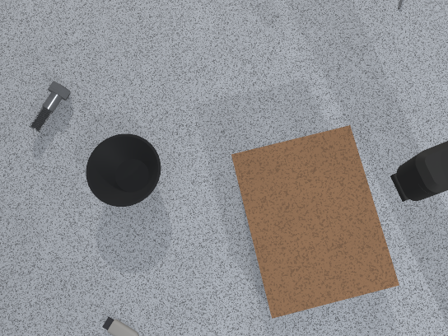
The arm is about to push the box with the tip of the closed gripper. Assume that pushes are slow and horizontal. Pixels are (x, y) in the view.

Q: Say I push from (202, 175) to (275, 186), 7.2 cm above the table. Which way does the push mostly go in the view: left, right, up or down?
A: right

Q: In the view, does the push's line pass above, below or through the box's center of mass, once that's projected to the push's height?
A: Above it

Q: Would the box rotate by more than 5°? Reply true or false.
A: true
